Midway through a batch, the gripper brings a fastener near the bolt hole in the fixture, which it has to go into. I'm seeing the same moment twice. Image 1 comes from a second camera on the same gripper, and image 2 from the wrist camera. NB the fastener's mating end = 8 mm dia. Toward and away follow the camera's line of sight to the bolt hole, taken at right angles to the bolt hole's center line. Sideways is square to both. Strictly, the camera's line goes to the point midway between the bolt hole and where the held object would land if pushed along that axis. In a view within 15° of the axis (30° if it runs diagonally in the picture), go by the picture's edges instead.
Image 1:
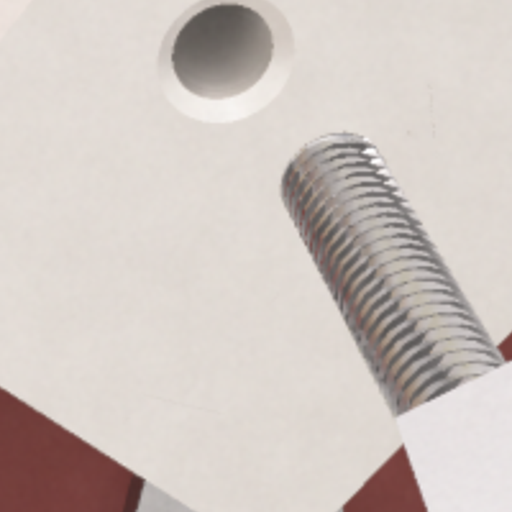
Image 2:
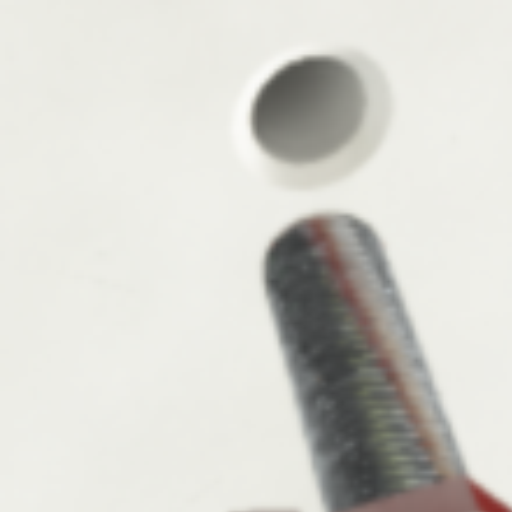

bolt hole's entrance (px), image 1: (226, 58)
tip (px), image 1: (330, 176)
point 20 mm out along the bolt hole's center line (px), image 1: (278, 150)
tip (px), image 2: (322, 263)
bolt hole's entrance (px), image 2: (313, 117)
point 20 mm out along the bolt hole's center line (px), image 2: (395, 230)
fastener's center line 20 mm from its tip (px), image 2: (365, 397)
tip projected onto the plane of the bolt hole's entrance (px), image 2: (248, 152)
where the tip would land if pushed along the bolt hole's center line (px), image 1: (275, 84)
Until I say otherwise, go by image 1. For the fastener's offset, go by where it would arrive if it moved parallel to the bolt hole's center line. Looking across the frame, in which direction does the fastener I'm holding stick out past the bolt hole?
To the right.
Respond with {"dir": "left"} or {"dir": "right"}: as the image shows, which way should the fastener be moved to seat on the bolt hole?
{"dir": "left"}
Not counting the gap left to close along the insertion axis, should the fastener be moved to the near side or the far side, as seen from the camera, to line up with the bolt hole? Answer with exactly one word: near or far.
near
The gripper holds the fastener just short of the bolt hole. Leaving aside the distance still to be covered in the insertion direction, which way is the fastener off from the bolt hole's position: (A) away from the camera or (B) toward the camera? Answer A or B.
A
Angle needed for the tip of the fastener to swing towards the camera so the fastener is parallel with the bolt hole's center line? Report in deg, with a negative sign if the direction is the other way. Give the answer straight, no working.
-8
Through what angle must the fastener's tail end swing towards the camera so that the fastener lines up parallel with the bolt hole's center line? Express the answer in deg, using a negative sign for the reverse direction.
8
